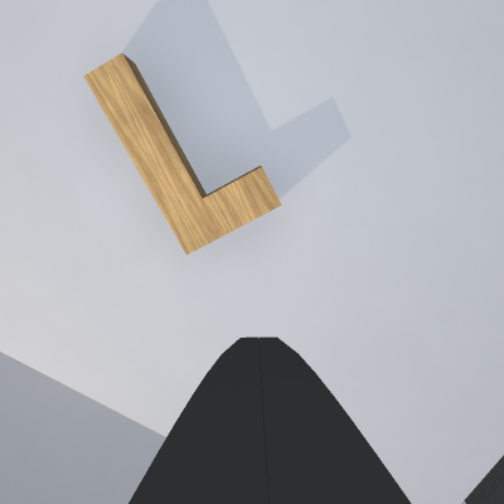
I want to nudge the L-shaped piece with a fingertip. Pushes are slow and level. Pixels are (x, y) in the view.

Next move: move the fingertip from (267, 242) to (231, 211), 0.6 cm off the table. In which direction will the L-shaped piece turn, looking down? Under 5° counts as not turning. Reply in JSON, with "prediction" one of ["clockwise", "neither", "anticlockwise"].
{"prediction": "neither"}
